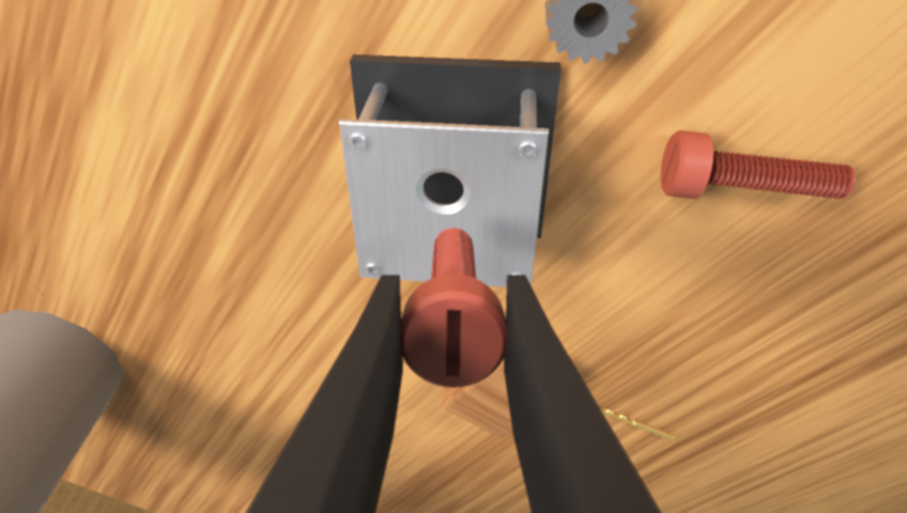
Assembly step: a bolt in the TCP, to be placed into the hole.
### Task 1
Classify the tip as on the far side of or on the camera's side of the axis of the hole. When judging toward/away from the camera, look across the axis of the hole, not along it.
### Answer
far side

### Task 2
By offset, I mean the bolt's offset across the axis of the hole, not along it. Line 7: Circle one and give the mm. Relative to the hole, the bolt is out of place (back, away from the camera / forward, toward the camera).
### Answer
Back, away from the camera, 5.1 mm

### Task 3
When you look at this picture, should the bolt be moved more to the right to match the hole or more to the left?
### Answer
left

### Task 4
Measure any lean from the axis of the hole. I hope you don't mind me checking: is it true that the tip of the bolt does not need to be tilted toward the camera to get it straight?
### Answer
No

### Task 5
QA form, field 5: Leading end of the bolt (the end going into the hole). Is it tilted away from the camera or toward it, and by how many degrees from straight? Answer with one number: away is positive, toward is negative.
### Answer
20°

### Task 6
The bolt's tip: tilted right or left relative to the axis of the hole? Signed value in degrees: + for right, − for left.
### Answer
-2

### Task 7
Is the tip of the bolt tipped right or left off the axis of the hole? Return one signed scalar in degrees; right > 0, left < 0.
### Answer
-2
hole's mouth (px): (442, 191)
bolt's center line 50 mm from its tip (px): (453, 321)
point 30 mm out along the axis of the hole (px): (430, 252)
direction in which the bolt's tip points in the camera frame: [0.00, -0.35, 0.94]
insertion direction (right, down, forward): [0.10, -0.64, 0.76]
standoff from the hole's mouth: 19.4 mm
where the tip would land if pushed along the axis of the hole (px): (459, 207)
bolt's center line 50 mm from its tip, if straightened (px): (432, 379)
